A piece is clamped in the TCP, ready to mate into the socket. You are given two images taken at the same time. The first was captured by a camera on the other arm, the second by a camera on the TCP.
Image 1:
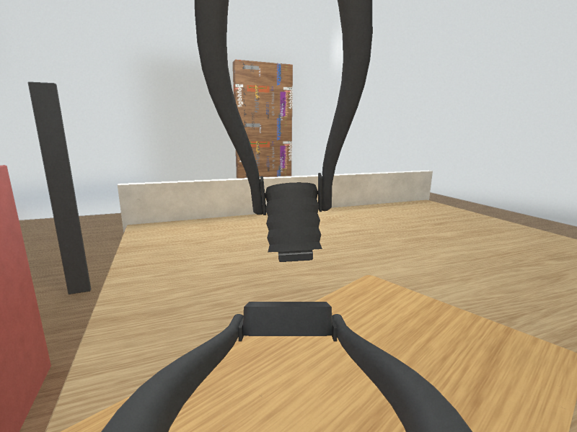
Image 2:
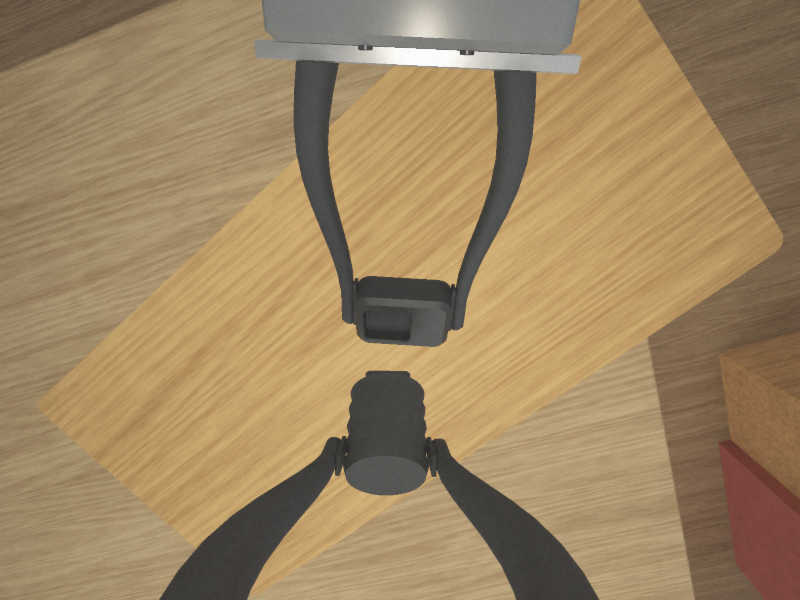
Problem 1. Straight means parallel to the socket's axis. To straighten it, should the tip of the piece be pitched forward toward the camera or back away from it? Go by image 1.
The tip should be pitched forward toward the camera.

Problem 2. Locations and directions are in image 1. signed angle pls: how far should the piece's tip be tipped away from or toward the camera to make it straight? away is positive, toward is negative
-11°

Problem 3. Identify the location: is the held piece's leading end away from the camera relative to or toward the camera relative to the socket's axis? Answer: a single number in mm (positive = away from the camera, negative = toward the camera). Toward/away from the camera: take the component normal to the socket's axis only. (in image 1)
11.1

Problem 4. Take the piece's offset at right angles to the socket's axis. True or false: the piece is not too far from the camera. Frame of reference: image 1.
False

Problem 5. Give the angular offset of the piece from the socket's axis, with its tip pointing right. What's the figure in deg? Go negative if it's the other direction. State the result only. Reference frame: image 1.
3

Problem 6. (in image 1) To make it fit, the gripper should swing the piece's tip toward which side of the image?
Left

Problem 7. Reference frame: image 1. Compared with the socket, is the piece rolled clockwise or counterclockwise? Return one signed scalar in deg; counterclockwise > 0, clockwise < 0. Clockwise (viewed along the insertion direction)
0

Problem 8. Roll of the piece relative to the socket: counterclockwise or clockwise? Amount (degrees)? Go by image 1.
0°

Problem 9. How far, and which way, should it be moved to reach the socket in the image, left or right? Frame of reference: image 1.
2.7 mm right

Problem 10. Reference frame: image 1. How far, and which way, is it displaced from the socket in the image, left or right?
2.7 mm left
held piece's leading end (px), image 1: [295, 260]
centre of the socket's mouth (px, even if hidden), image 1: [300, 302]
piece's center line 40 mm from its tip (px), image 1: [291, 195]
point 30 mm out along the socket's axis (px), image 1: [300, 248]
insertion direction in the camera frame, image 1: [0.00, 0.96, -0.29]
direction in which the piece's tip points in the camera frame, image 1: [0.06, 0.99, -0.11]
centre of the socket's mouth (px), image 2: [387, 327]
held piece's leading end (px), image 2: [387, 385]
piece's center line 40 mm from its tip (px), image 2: [386, 464]
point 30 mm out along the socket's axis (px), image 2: [381, 382]
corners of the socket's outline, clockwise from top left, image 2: [363, 311], [410, 314], [408, 342], [365, 339]
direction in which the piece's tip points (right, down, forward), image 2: [-0.01, -0.61, 0.79]
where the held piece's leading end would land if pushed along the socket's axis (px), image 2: [391, 341]
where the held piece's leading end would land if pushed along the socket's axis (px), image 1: [295, 303]
